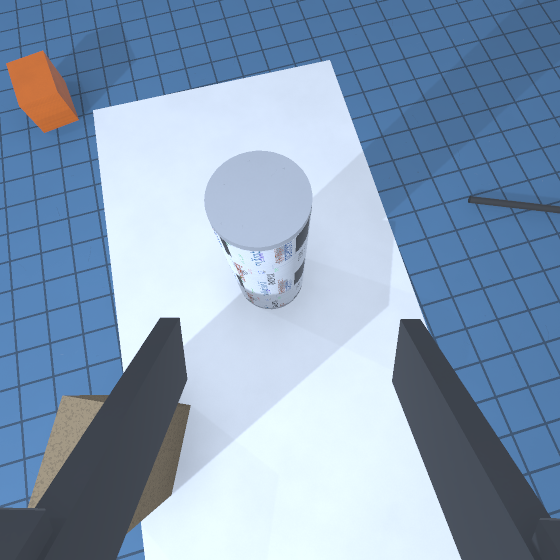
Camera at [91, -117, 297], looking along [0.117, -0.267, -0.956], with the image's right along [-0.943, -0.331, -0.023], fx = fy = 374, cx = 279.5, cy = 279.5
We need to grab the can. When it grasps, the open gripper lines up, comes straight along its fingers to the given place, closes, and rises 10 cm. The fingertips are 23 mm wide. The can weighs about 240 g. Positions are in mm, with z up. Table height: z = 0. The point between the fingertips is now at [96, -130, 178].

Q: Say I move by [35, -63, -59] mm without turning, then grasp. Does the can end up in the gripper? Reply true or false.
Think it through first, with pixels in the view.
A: Open fingertips: [203, 223] and [329, 223]
Their height above the table: 118 mm
Way in: clear.
The fingers overlap it by 24 mm from their tips.
Width at the pads: 52 mm
Once gripped, the pads press on it head-on.
Weight: about 240 g
Center of mass: [266, 248]
The pads can hold that.
Answer: true
